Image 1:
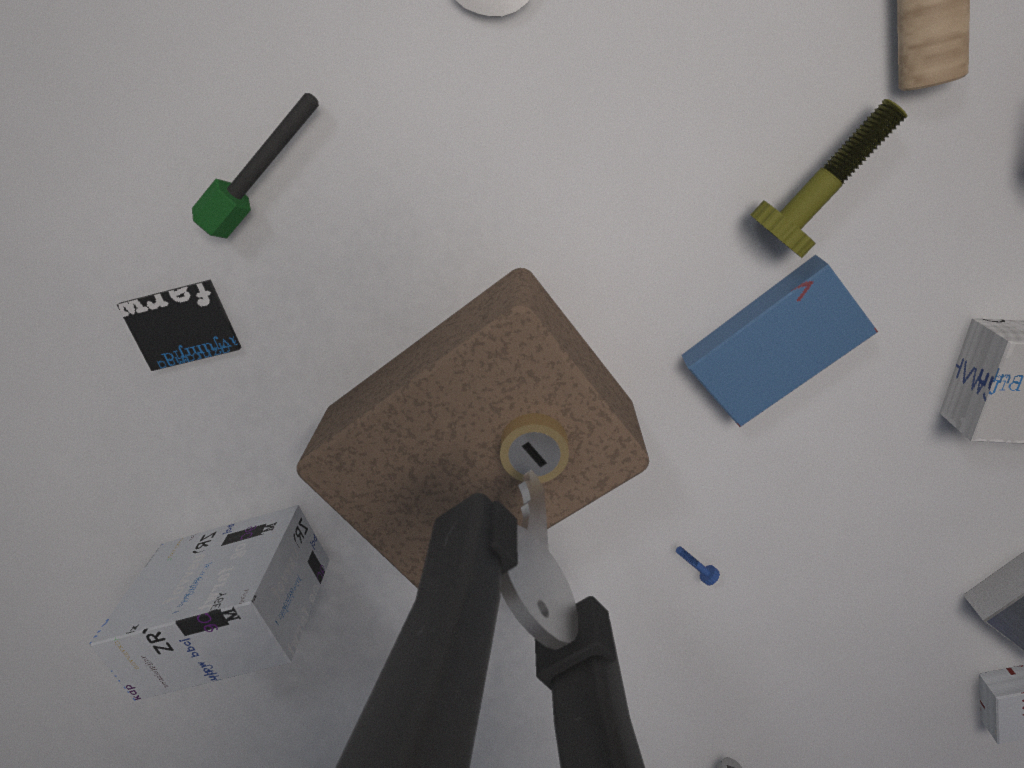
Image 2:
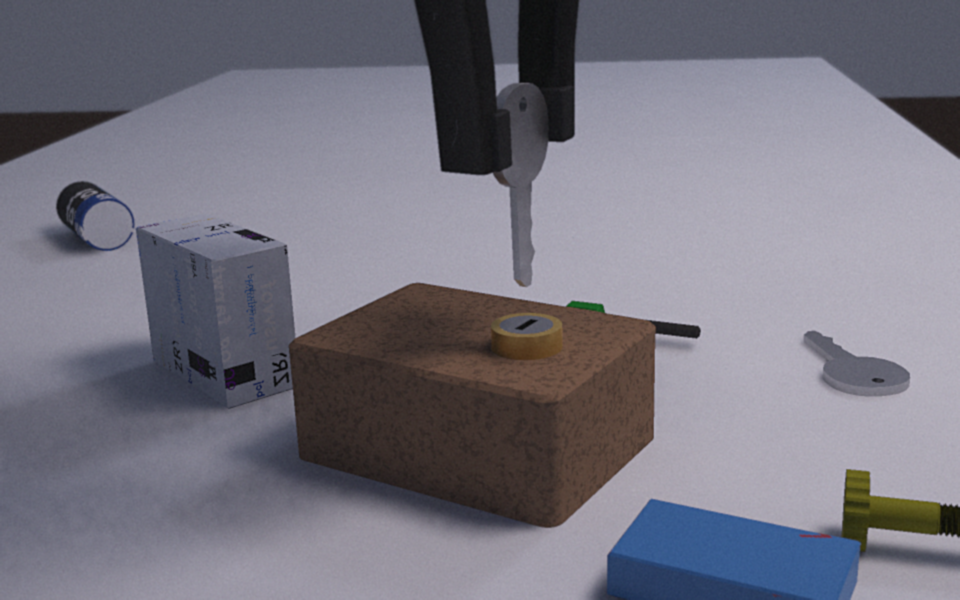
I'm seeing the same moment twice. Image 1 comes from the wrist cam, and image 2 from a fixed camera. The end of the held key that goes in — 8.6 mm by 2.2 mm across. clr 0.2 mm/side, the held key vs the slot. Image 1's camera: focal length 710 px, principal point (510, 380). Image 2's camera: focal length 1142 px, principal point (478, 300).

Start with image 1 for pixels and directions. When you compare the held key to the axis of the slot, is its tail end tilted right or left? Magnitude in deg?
1.1° right

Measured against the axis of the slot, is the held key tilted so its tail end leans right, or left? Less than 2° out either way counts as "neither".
neither

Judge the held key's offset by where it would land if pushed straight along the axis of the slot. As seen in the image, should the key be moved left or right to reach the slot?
Right

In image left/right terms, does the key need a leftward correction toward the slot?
No

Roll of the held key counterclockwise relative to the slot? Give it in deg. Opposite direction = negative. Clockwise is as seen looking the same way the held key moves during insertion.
0.8

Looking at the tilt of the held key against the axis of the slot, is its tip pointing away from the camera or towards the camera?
towards

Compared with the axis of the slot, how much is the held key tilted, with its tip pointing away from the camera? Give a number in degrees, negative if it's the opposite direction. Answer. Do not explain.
-1.7
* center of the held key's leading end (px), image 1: (530, 474)
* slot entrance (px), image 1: (534, 454)
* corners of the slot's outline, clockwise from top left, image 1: (521, 446), (528, 441), (547, 463), (540, 467)
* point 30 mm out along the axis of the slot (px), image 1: (535, 520)
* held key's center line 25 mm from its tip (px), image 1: (533, 536)
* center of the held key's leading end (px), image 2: (525, 285)
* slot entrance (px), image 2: (526, 324)
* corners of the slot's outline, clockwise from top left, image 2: (514, 329), (530, 319), (538, 320), (522, 330)
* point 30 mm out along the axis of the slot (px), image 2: (523, 217)
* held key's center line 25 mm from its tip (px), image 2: (521, 195)
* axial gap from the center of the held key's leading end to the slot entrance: 10.8 mm
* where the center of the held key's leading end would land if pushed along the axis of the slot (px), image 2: (526, 323)
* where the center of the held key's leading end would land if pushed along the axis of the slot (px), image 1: (530, 453)
